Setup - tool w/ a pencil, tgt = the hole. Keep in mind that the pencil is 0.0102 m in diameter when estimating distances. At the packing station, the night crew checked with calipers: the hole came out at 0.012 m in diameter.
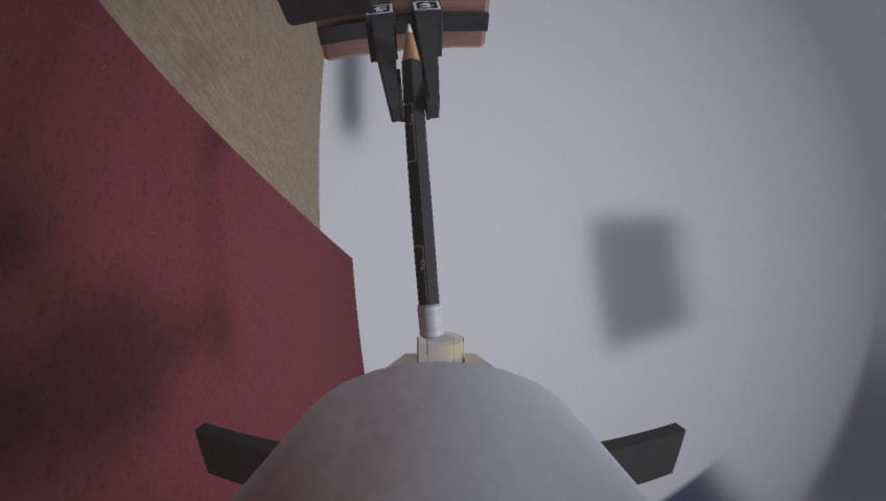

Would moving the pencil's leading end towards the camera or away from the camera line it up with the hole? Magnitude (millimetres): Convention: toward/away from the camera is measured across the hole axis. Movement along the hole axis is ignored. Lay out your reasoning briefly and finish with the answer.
Leading end at [431, 336], hole at [440, 338]
Gap along the axis ≈ 2.0 mm
Pushed straight in, it lands at [431, 340]
Its miss has a component of 2.0 px towards the camera
Scale that way ≈ 0.7 px/mm
Offset = 2.0 / 0.7 = 2.9 mm
Final answer: 2.9 mm away

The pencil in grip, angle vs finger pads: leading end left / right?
Left

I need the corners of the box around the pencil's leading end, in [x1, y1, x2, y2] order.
[422, 333, 441, 339]

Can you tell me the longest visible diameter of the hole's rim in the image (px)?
27

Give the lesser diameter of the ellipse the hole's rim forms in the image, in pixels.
8

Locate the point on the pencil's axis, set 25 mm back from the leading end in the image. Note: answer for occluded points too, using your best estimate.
[426, 279]

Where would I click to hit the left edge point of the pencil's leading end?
[422, 336]

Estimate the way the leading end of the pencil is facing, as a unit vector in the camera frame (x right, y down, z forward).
[0.08, 1.00, 0.06]
